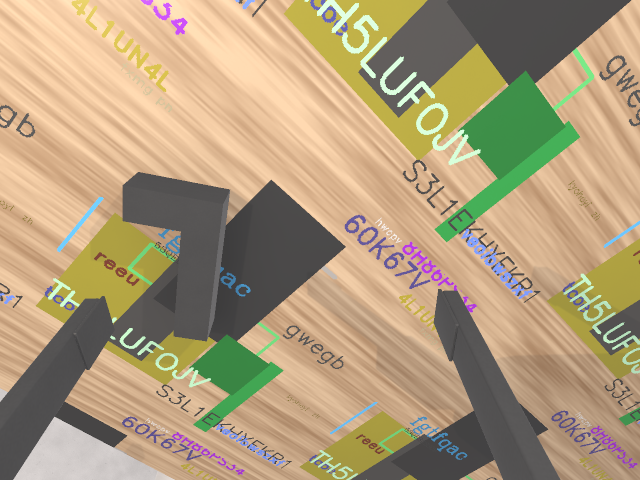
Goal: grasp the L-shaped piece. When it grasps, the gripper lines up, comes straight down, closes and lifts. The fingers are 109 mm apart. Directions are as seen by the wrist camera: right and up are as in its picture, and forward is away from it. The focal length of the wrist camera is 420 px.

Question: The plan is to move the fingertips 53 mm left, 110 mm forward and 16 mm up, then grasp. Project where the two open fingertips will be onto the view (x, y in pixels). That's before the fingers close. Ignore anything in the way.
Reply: (113, 254) and (296, 250)

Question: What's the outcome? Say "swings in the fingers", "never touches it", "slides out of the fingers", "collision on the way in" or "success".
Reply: success

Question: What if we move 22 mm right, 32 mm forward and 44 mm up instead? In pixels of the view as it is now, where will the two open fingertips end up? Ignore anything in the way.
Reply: (201, 192) and (467, 187)

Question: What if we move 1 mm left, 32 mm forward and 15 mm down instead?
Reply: (147, 335) and (412, 329)

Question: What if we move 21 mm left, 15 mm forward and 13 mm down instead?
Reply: (75, 339) and (369, 332)

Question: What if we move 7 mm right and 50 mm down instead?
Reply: (131, 463) and (457, 455)
